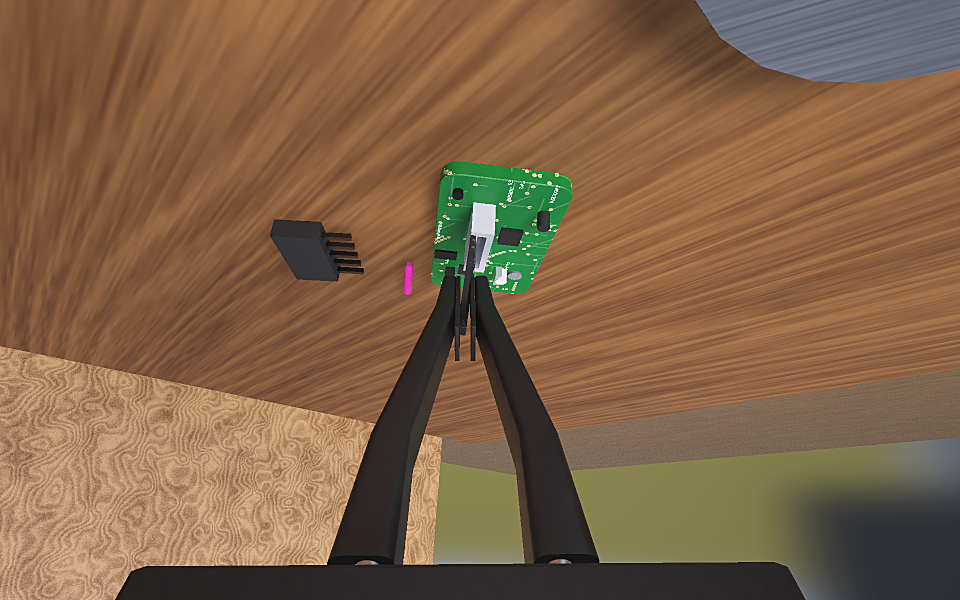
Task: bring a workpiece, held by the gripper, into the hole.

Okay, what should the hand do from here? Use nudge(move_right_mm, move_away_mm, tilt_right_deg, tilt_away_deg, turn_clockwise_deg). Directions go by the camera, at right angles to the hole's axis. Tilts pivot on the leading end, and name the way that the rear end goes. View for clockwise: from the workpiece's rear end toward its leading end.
nudge(2.1, 6.0, 4, -3, 6)
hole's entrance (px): (478, 253)
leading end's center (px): (473, 249)
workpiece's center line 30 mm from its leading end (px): (463, 320)
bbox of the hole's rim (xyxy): [470, 236, 486, 268]
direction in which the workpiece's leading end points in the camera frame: [0.12, -0.92, 0.37]
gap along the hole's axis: 1.9 mm
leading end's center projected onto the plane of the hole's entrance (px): (473, 245)
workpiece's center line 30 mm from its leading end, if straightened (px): (468, 319)
